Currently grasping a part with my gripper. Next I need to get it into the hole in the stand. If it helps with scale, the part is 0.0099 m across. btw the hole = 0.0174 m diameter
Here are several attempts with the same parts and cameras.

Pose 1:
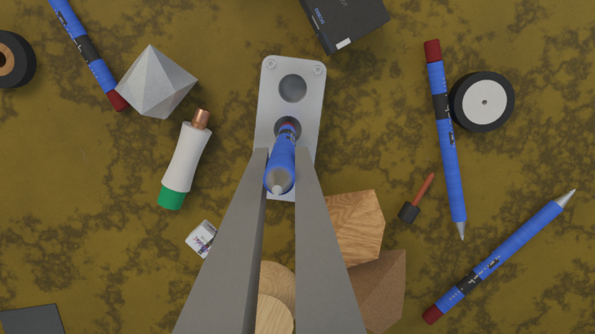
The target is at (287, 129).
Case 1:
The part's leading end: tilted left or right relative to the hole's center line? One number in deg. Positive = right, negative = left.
0
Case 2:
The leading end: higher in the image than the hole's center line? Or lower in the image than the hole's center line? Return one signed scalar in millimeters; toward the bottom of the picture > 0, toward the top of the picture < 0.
0.0
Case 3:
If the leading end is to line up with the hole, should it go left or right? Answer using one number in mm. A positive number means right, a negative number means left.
0.0
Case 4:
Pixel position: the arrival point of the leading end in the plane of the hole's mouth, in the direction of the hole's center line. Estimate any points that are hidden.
(287, 129)
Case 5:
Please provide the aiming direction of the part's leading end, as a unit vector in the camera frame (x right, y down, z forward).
[0.00, -0.21, 0.98]
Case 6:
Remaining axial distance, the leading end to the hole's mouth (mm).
Hard to tell when looking along the axis: about 0 to 7 mm. A look from the side would settle it.

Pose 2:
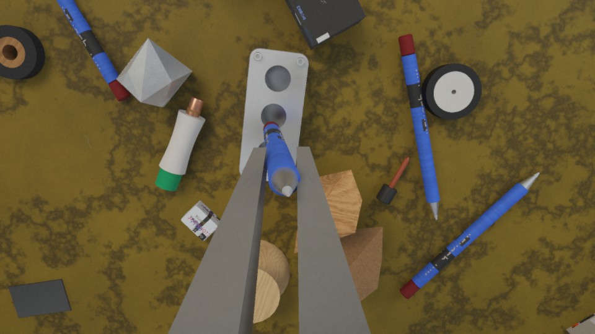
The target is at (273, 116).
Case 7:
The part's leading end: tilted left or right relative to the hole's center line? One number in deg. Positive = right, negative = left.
-5
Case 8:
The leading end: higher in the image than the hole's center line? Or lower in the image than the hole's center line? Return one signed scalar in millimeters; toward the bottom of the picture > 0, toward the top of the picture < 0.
5.3
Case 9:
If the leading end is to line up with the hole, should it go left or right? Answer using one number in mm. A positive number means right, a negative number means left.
-0.1
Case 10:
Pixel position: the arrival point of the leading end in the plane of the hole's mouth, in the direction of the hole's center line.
(273, 124)
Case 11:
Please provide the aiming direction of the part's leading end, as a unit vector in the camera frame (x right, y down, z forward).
[-0.10, -0.22, 0.97]
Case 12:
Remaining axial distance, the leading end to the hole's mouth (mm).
Hard to tell when looking along the axis: about 6 to 35 mm. A look from the side would settle it.

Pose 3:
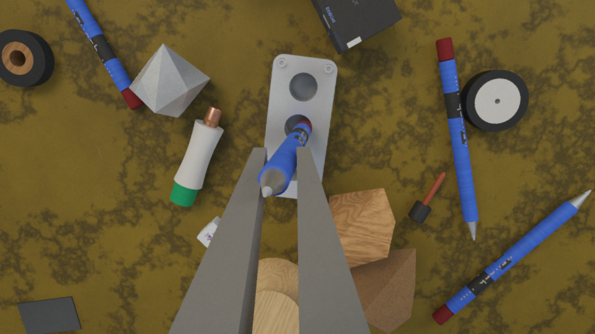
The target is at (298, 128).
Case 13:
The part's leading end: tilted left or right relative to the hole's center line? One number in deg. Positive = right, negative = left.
3
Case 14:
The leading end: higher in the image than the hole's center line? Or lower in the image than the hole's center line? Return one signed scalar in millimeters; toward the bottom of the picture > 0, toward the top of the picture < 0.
-0.2
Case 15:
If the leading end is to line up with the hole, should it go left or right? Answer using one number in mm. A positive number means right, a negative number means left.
-3.5
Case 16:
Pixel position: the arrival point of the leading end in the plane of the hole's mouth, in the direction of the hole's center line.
(303, 128)
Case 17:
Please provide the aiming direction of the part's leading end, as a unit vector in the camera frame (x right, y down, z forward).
[0.09, -0.22, 0.97]
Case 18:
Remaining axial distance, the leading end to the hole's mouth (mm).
Hard to tell when looking along the axis: about 0 to 9 mm. A look from the side would settle it.

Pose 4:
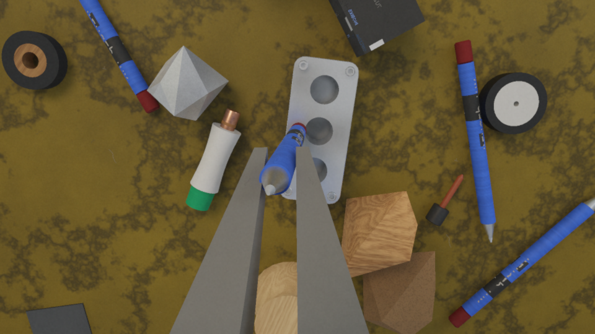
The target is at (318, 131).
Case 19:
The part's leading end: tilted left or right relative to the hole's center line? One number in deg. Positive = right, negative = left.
3
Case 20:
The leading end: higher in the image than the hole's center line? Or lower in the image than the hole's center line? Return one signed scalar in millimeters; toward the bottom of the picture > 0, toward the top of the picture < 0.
-0.6
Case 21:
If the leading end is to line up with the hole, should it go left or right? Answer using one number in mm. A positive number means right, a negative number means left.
12.5
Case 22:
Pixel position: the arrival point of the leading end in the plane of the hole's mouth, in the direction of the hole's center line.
(298, 130)
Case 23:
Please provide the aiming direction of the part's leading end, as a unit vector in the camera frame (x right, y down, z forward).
[0.06, -0.21, 0.98]
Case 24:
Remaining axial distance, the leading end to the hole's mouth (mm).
Hard to tell when looking along the axis: about 0 to 6 mm. A look from the side would settle it.

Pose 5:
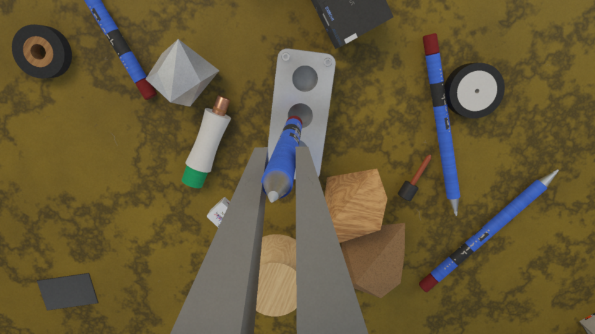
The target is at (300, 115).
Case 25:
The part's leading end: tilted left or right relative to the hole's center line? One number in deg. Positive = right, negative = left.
2
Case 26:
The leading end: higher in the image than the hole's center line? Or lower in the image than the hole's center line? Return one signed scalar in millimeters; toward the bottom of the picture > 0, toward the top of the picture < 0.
0.8
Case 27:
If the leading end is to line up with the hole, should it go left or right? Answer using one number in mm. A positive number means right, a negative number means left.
4.0
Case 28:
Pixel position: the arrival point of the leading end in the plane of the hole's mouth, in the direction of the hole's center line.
(294, 117)
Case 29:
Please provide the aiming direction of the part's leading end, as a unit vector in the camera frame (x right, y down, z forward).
[0.04, -0.25, 0.97]
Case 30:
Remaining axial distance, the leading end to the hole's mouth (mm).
Hard to tell when looking along the axis: about 10 to 39 mm. A look from the side would settle it.

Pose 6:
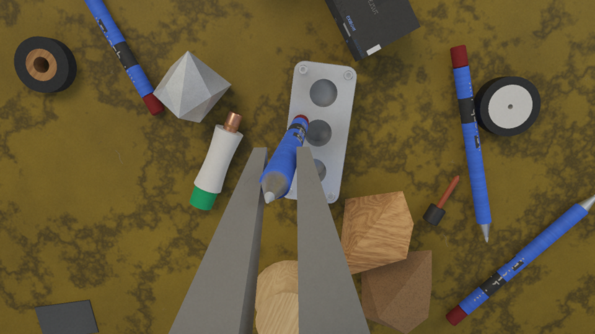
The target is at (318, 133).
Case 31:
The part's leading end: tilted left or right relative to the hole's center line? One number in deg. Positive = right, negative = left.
3
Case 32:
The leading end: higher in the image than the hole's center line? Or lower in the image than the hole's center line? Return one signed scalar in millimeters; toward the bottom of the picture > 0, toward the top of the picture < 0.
-7.6
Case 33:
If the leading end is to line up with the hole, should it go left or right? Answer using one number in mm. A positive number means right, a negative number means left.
10.8
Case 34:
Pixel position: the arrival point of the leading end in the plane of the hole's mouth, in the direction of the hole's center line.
(301, 121)
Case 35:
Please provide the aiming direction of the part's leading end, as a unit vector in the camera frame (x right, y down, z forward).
[0.07, -0.26, 0.96]
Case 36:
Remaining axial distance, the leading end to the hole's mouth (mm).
Hard to tell when looking along the axis: about 0 to 15 mm. A look from the side would settle it.
